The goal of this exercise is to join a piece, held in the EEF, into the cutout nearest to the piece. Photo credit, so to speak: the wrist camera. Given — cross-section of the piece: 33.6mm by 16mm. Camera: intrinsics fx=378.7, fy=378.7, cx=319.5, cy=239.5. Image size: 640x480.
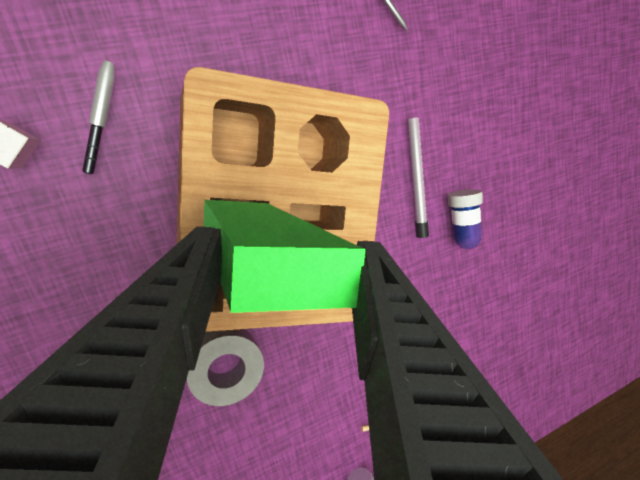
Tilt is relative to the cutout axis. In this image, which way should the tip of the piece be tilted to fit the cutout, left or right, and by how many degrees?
Left, 1.8 degrees
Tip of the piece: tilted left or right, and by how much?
Right by 1.8°
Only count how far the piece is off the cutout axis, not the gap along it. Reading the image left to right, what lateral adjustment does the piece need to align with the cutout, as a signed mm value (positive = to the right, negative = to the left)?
+4 mm
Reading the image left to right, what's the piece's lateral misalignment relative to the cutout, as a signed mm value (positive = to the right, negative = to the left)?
-4 mm
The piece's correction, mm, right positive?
4 mm
